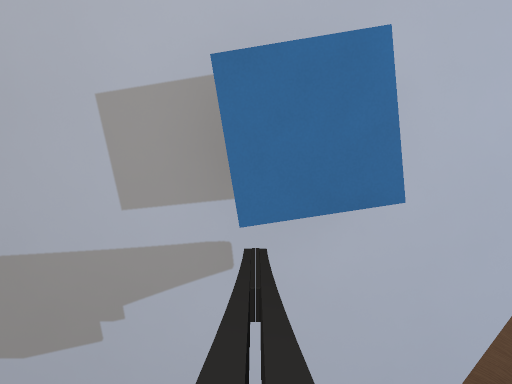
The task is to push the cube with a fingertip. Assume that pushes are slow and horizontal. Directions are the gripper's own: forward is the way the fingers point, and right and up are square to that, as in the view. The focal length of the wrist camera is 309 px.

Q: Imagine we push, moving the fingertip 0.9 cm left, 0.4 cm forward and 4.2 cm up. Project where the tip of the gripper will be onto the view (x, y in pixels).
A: (236, 170)

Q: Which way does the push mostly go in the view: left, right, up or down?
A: up

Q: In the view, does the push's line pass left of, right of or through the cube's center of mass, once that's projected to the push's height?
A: Left of it

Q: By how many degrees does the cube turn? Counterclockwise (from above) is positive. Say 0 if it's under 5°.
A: -25

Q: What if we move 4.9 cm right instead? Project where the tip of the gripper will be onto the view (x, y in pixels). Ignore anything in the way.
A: (360, 262)

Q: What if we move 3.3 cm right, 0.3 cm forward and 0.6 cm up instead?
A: (326, 248)

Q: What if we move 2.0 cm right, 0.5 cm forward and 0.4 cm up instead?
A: (297, 248)
